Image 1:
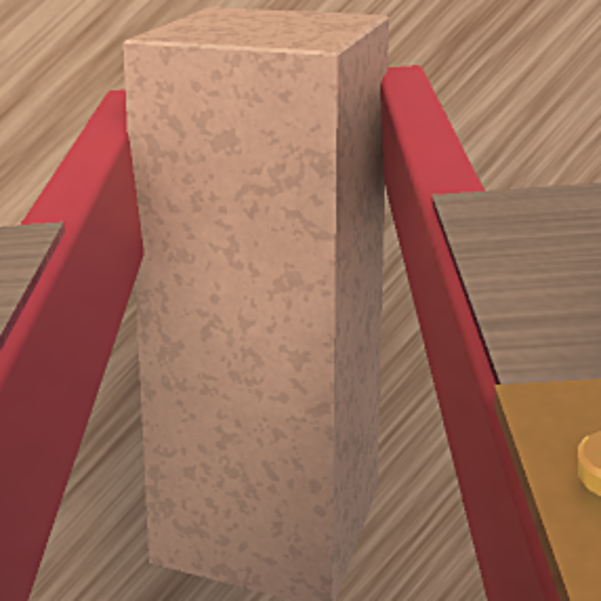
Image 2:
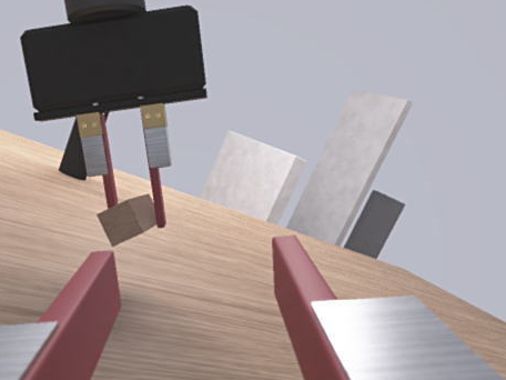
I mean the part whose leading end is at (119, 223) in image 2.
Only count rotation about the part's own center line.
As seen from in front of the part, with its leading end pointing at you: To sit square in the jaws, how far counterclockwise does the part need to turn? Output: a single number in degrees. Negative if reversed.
-18
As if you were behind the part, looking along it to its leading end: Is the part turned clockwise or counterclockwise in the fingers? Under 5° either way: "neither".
clockwise
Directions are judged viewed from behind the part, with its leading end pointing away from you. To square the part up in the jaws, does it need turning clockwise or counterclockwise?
counterclockwise
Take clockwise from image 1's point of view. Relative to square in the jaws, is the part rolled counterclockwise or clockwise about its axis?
clockwise
